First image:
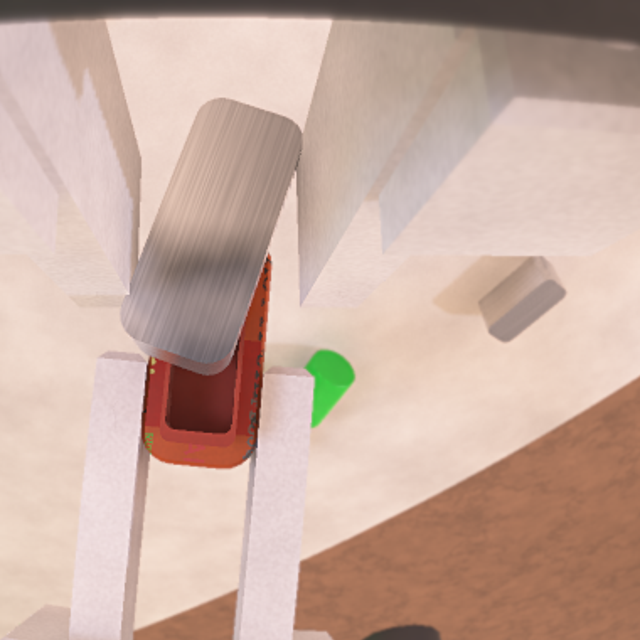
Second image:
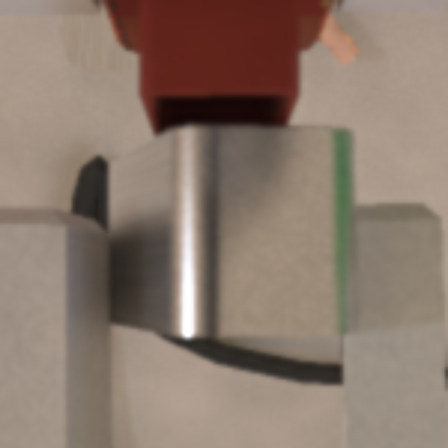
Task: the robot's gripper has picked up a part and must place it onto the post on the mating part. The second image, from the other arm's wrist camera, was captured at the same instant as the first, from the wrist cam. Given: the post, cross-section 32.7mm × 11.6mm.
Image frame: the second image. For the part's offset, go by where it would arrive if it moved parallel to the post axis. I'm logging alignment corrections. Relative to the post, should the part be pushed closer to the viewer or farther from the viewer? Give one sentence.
It should be pushed closer to the viewer.
